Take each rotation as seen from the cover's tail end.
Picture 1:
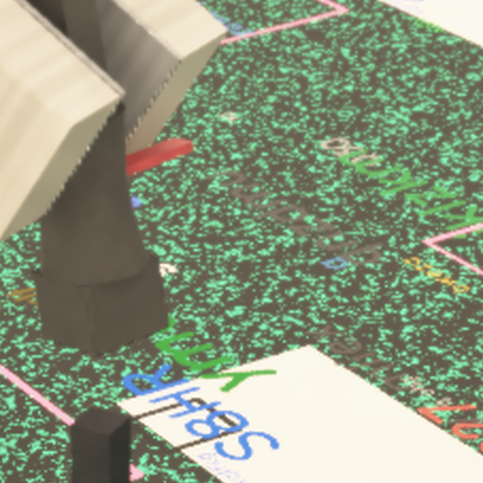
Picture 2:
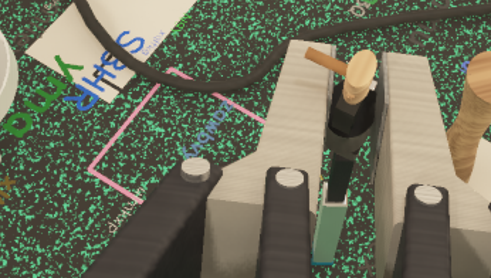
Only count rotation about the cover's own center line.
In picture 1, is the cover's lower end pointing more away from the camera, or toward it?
away
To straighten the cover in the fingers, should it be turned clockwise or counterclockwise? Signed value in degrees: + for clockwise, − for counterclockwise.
-19
